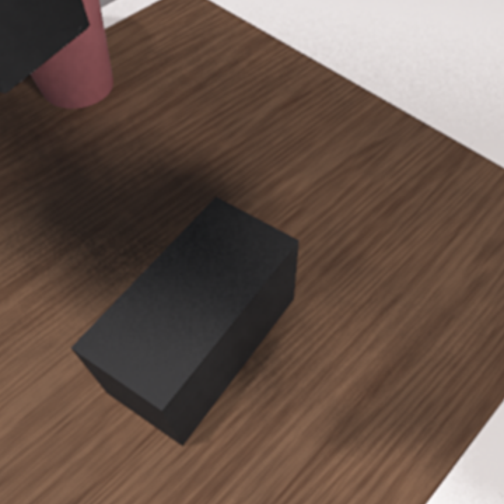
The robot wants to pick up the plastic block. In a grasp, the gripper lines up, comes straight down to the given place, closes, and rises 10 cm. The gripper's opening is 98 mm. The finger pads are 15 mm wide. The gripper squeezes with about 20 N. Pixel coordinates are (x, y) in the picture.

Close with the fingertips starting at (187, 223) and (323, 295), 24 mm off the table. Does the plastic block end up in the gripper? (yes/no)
yes
